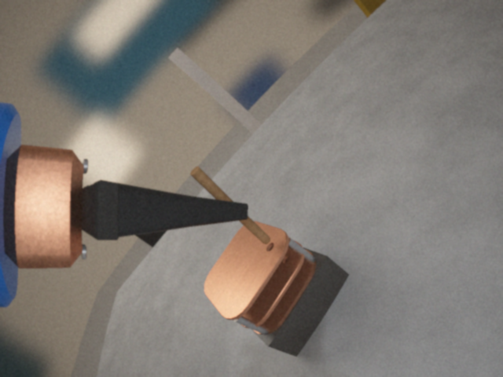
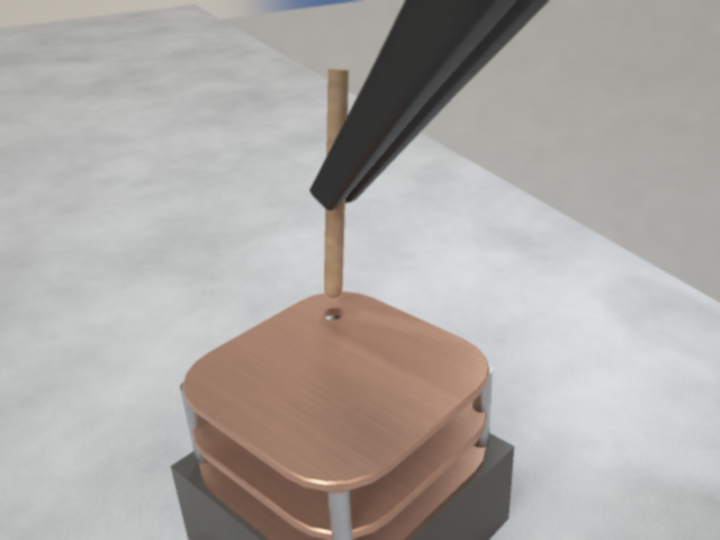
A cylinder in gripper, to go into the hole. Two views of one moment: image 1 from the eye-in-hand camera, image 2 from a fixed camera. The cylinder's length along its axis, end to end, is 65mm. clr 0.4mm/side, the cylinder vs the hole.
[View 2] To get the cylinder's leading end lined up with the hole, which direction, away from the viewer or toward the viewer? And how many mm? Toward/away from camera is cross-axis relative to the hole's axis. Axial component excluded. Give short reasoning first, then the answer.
View 2: leading end at (333, 297), hole at (334, 313)
View 1: leading end at (268, 241), hole at (270, 247)
Let g be the gap along the axis, d the offset away from view 2's camera, and s the offset to the right in view 2
s ≈ 0.1 mm
In view 2 it looks 4.9 mm out along the axis: 0.84 g + 0.54 d = 4.9
In view 1 it looks 2.8 mm out along the axis: 0.84 g - 0.32 d - 0.44 s = 2.8
Solving: g = 4.3 mm, d = 2.4 mm
Answer: toward, 2.4 mm
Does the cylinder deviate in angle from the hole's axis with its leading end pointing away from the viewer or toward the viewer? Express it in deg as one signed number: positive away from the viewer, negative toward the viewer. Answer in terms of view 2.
-10
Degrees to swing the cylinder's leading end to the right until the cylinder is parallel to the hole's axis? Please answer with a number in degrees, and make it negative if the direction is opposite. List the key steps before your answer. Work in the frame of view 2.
Leading end at (333, 297)
50 mm back along its center line: (337, 125)
If it were straight, that would be at (320, 133)
The difference has a component of 17.5 px to the right
At about 3.79 px/mm, that's 17.5 / 3.79 = 4.6 mm
Its back end leans asin(4.6 / 50) = 5° that way, so its leading end points to the left
Answer: 5
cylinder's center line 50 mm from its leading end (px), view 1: (213, 189)
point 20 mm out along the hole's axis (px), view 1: (247, 229)
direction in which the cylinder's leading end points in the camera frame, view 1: [0.58, 0.62, 0.53]
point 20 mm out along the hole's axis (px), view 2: (329, 253)
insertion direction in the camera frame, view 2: [0.04, 0.86, 0.50]
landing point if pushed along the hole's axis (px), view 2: (334, 309)
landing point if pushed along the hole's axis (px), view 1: (273, 245)
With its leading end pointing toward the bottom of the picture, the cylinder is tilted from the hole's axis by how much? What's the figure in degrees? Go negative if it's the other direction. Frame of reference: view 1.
5
